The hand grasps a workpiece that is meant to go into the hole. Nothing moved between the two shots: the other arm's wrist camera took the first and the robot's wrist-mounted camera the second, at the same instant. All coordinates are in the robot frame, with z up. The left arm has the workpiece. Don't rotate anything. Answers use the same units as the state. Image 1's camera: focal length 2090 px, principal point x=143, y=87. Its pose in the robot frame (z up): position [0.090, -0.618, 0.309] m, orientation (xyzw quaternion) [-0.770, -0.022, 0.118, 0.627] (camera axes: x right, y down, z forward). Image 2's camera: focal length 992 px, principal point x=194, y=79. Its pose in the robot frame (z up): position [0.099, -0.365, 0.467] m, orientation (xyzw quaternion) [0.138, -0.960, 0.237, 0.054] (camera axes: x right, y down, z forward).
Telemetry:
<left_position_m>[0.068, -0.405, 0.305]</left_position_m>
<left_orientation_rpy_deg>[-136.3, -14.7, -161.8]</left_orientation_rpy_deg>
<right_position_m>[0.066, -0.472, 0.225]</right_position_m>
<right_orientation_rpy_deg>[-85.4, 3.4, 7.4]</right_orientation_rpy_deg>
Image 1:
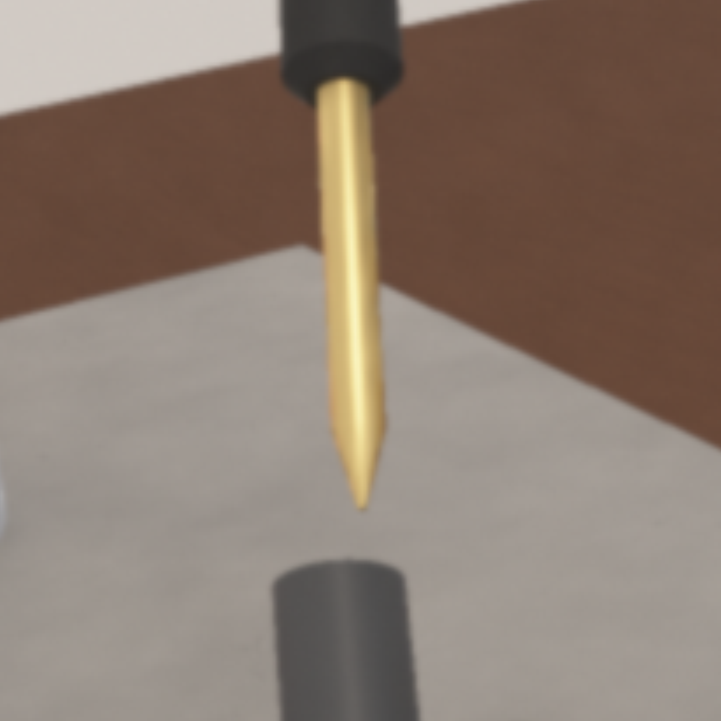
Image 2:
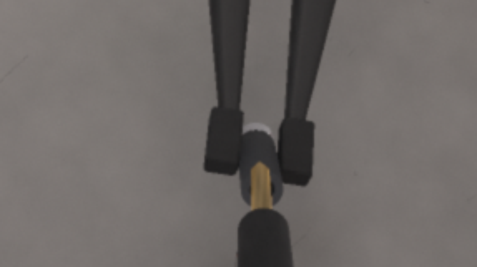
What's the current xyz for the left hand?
[0.068, -0.405, 0.305]
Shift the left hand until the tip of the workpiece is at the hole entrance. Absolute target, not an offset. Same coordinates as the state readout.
[0.065, -0.402, 0.297]
